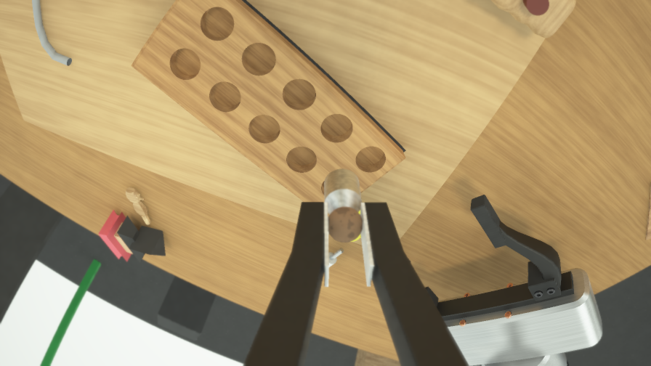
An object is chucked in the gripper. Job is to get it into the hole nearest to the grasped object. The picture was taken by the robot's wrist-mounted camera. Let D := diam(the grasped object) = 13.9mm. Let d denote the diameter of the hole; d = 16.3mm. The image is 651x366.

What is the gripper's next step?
It's lined up and straight, so slide it straight in.
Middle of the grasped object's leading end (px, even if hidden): (341, 182)
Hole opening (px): (336, 128)
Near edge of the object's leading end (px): (340, 169)
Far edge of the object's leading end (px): (342, 195)
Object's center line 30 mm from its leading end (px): (345, 234)
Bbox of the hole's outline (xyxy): [320, 114, 352, 142]
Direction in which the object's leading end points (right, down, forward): [-0.01, -0.57, 0.82]
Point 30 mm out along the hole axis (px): (339, 158)
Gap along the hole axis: 47.3 mm
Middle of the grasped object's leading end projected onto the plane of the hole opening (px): (337, 129)
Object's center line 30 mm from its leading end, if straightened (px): (345, 234)
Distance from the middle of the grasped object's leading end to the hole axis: 0.8 mm
